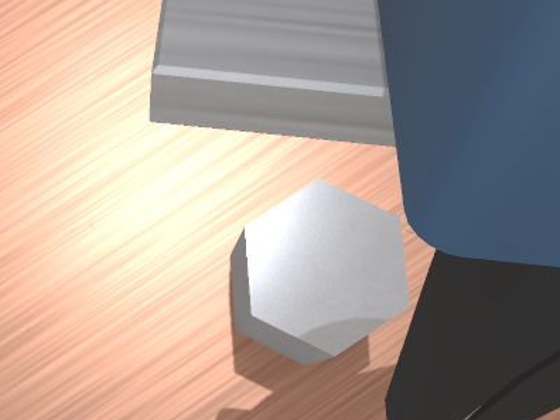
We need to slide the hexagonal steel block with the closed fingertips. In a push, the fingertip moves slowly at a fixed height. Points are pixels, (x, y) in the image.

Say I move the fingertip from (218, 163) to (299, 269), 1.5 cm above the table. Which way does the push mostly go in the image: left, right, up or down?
down

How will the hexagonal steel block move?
It slides along with almost no turn.
